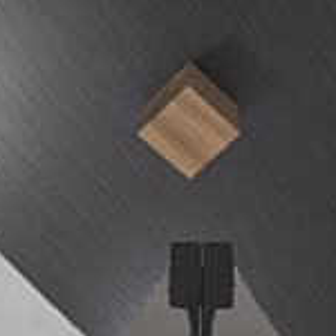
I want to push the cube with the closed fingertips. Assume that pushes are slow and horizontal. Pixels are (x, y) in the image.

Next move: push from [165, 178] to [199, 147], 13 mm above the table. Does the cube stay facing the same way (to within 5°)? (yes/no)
no
